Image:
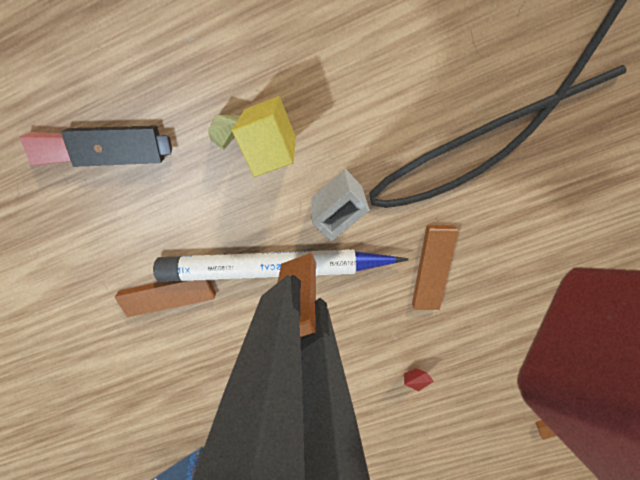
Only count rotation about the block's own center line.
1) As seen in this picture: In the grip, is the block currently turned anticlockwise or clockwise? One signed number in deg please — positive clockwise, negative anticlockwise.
+21

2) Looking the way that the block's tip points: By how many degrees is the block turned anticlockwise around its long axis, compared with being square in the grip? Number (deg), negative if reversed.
-21

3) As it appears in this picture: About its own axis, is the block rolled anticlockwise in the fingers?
No
